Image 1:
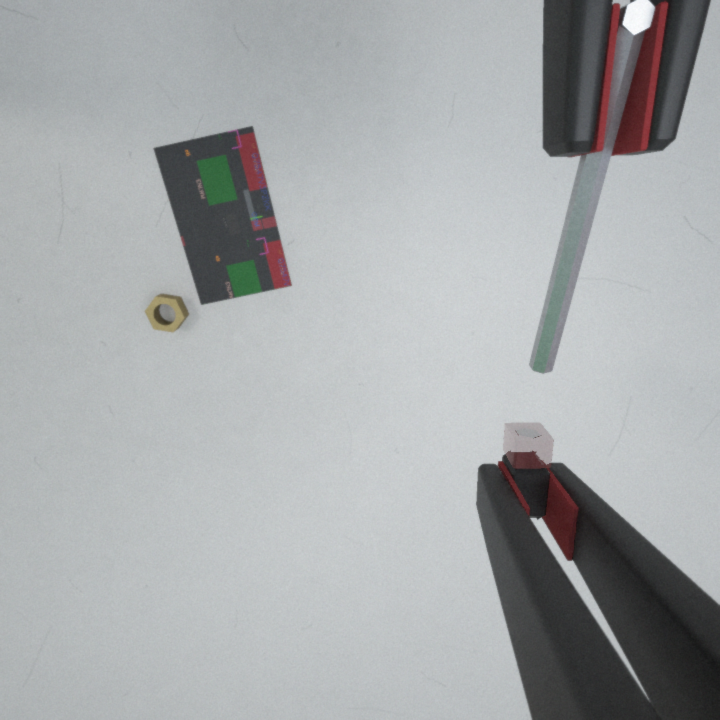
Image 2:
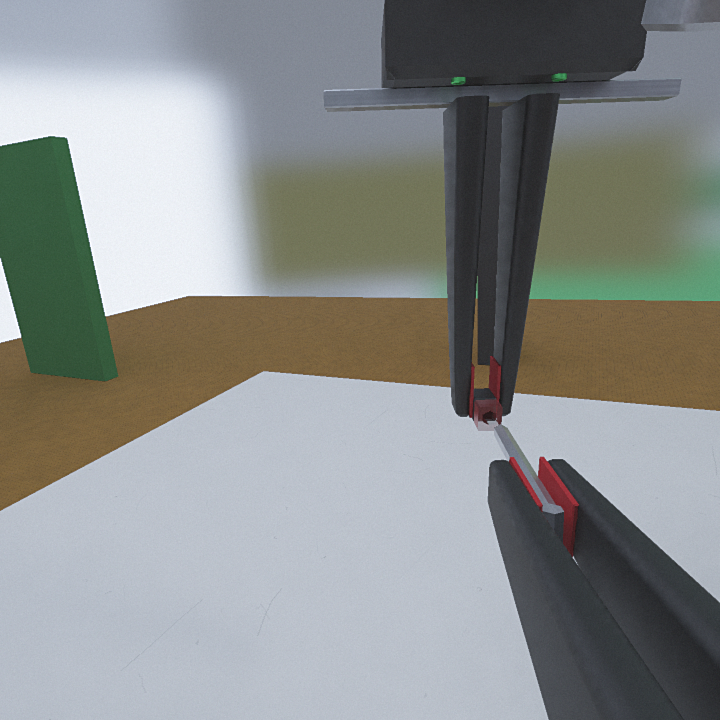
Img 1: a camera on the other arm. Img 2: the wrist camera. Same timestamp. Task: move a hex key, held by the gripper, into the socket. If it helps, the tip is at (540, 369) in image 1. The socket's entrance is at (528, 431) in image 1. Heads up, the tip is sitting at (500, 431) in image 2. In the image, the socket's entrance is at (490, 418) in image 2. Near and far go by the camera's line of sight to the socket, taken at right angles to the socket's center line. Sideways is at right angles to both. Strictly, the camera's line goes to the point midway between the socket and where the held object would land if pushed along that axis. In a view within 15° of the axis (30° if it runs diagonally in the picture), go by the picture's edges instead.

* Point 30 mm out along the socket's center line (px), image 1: (538, 319)
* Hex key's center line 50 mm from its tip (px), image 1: (597, 149)
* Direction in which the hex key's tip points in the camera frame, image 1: [-0.07, 0.90, 0.43]
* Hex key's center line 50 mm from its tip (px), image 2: (530, 482)
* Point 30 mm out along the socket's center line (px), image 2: (509, 452)
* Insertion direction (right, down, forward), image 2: [0.02, -0.28, 0.96]
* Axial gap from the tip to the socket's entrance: 18.1 mm
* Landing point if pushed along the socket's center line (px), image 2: (489, 412)
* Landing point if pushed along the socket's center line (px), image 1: (533, 436)
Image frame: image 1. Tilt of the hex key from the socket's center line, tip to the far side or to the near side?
Far side
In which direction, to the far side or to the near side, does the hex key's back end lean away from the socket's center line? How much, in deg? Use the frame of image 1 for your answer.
Near side, 6°
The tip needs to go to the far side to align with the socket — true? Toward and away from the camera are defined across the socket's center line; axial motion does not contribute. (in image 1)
Yes
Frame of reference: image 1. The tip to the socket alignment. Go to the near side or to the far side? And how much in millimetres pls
Far side, 2.5 mm
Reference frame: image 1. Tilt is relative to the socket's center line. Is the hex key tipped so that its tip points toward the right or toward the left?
Its tip points toward the left.
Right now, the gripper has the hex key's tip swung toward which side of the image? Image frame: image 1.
Left
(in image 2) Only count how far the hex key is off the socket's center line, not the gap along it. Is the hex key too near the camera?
Yes
